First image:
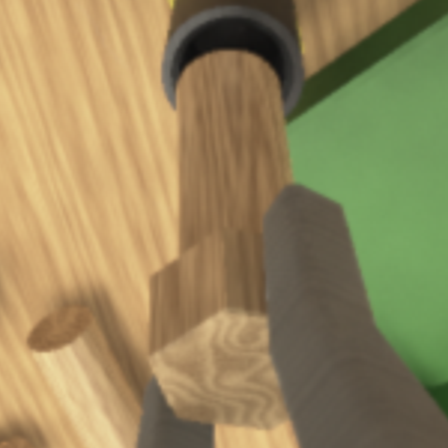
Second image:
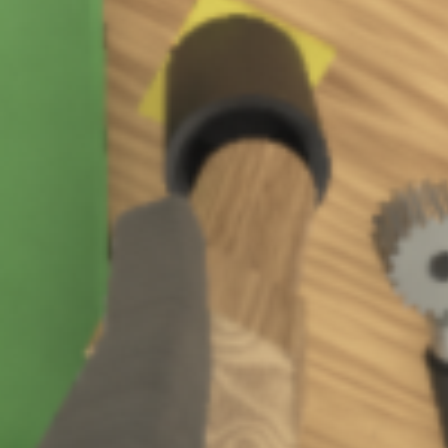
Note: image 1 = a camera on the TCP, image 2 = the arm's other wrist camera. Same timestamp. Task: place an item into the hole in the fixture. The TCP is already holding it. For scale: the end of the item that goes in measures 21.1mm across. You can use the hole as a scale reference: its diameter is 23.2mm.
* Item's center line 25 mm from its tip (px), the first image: (234, 174)
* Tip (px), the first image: (228, 93)
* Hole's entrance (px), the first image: (232, 75)
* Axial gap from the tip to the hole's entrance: 10.5 mm
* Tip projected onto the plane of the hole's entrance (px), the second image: (252, 169)

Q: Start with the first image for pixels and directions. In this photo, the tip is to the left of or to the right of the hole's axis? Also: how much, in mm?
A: Left, 0.8 mm
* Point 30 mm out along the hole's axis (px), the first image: (231, 140)

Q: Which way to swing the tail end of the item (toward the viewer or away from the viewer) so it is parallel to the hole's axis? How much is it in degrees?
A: Toward, 11°
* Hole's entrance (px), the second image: (247, 171)
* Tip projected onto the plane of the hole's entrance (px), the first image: (228, 73)

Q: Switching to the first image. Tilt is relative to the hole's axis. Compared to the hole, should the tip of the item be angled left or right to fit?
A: Right.
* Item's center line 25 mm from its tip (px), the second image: (237, 257)
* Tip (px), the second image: (256, 196)
